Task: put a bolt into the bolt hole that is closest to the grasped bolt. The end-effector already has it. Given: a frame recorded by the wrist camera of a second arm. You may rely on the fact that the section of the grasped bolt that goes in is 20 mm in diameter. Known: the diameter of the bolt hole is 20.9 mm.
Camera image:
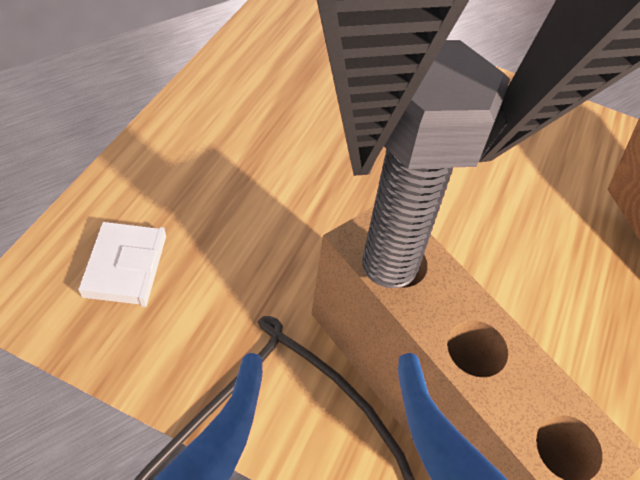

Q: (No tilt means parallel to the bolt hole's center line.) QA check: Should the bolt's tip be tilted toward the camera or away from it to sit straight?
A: The tip should be tilted 3° away from the camera.

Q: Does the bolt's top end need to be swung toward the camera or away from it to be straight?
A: The top end needs to be swung toward the camera.

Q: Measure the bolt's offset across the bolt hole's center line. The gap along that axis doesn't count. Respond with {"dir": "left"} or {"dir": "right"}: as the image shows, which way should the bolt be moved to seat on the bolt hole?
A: {"dir": "right"}

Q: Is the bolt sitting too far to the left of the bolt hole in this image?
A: Yes

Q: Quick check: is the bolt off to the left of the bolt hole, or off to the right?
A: It's off to the left.

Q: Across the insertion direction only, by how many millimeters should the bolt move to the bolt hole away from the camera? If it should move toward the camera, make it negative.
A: +7 mm

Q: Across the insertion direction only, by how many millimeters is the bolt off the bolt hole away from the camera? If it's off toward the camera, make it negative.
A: -7 mm
